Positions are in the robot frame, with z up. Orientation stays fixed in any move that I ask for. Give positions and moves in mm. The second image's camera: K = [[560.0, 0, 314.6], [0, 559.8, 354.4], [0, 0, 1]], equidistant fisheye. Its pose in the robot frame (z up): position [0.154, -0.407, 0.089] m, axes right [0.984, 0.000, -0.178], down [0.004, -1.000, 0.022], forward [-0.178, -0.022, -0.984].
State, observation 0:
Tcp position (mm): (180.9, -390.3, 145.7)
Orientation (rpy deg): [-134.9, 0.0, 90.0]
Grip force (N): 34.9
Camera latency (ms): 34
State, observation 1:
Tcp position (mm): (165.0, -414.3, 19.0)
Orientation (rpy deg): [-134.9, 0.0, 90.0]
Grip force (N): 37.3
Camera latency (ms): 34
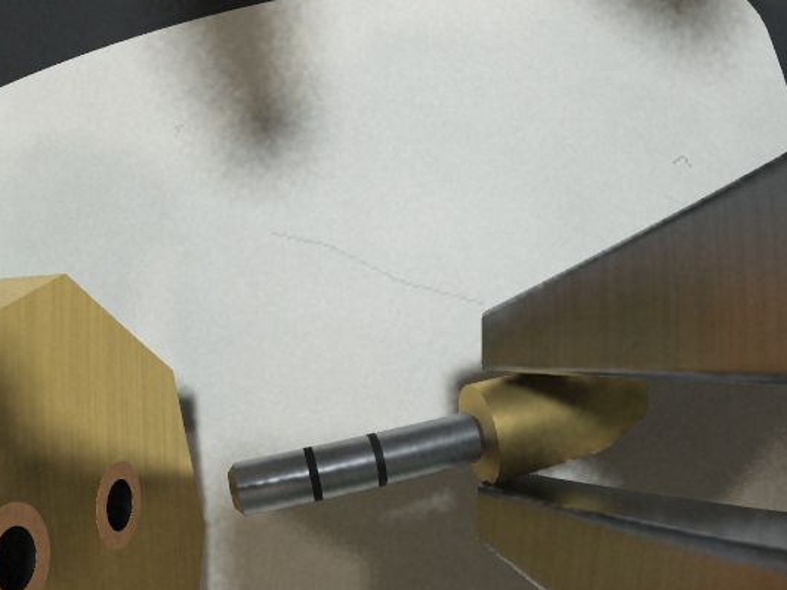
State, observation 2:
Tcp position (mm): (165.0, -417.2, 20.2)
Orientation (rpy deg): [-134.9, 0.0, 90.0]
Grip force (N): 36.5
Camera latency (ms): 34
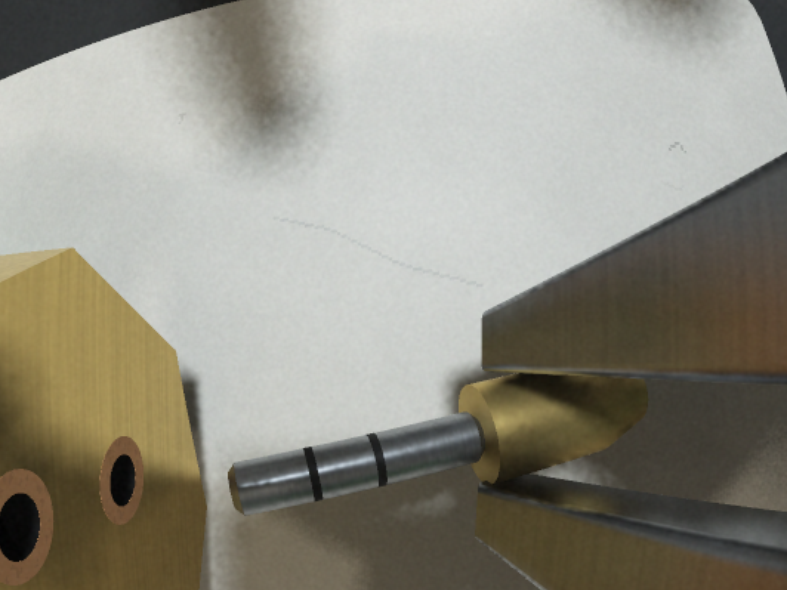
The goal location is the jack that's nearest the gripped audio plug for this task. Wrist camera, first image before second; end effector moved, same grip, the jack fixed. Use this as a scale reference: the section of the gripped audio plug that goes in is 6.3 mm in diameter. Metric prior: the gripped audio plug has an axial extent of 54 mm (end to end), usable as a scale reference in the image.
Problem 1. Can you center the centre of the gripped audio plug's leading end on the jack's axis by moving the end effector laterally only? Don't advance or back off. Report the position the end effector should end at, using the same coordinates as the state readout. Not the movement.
(165.0, -417.2, 20.2)
